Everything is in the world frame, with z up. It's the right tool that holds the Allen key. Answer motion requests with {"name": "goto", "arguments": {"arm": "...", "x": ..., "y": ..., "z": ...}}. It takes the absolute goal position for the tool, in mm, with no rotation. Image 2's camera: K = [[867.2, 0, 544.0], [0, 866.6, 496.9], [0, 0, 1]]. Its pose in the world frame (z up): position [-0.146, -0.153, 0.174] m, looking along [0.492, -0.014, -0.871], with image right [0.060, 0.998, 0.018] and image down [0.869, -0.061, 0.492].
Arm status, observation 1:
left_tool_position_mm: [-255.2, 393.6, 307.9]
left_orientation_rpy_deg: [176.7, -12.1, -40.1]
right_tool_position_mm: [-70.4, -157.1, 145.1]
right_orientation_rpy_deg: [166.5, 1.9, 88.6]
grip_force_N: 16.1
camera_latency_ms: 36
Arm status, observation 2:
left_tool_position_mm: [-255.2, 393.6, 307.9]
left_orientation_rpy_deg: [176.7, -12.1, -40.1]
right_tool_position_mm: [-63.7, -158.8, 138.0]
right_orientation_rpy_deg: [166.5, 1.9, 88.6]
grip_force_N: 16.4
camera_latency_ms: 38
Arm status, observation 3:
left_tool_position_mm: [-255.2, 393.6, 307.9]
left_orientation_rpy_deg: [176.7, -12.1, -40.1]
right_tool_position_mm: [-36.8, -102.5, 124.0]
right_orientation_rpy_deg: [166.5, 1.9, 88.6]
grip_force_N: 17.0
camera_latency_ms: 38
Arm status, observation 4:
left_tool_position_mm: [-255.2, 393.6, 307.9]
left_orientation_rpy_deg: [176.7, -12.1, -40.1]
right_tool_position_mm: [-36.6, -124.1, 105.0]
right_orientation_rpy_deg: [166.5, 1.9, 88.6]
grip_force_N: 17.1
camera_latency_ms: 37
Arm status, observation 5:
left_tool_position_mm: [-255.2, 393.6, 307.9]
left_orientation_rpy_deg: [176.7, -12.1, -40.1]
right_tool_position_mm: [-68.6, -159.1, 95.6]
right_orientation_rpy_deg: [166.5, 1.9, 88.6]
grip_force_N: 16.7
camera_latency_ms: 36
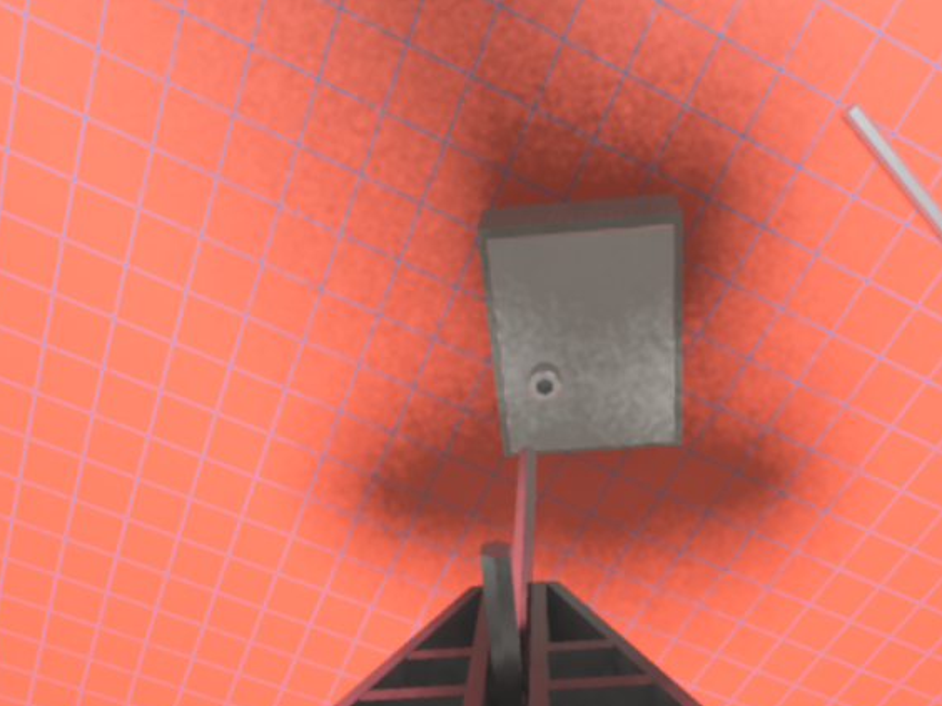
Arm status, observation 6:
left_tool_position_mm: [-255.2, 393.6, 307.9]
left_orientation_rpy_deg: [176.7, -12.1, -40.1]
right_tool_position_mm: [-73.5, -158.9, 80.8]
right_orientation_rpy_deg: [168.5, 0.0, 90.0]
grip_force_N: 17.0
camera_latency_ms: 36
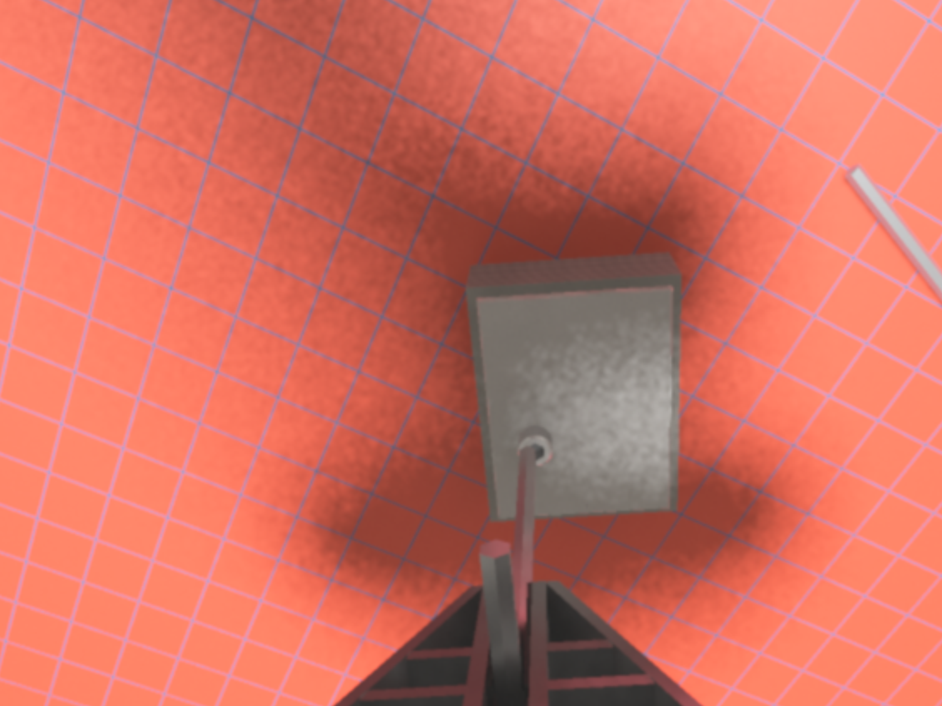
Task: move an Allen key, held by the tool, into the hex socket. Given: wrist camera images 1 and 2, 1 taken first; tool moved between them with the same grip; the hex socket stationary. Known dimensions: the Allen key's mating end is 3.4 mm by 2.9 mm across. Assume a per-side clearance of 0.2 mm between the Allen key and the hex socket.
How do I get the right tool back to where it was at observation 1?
{"name": "goto", "arguments": {"arm": "right", "x": -70.4, "y": -157.1, "z": 145.1}}
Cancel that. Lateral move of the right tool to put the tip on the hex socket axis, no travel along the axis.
{"name": "goto", "arguments": {"arm": "right", "x": -71.6, "y": -157.5, "z": 80.8}}
